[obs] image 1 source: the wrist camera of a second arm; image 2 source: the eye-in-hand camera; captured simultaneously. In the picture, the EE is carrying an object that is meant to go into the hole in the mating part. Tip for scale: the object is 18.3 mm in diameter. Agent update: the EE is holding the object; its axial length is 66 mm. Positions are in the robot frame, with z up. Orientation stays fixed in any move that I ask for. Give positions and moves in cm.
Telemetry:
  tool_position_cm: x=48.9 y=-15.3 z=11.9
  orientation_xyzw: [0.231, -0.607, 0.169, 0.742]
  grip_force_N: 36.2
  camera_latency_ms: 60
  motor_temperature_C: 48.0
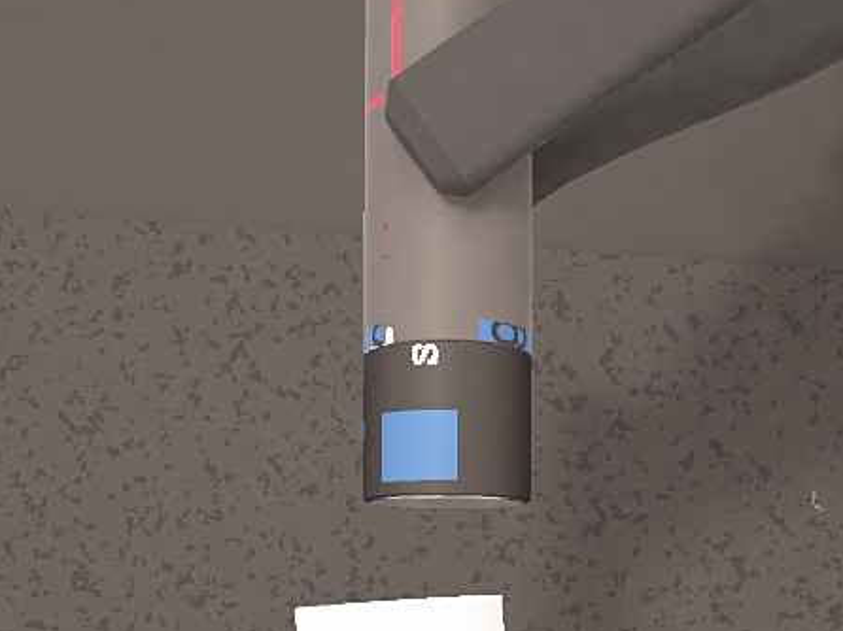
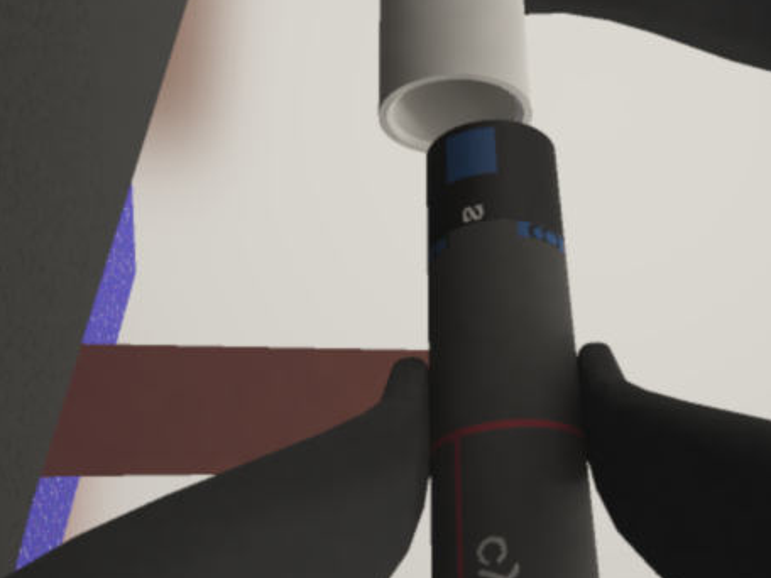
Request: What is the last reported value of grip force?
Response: 36.2 N
